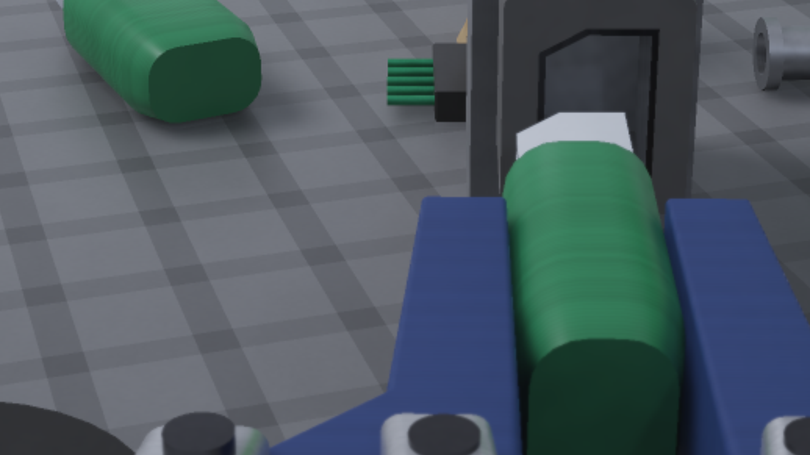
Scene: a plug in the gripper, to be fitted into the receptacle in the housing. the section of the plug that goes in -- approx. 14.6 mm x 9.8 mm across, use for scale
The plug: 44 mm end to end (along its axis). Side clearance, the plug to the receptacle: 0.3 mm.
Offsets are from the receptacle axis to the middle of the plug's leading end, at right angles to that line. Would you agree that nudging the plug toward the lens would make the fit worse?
No
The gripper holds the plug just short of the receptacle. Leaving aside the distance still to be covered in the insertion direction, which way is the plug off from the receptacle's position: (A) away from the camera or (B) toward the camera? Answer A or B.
A
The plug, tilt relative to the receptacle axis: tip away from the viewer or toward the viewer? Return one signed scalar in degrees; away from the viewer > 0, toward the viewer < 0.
0
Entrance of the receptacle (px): [596, 106]
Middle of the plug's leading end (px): [568, 183]
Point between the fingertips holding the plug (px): [582, 288]
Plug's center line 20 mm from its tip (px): [581, 283]
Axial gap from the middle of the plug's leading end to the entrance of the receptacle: 14.5 mm
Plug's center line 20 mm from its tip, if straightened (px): [581, 283]
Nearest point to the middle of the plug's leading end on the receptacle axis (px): [607, 166]
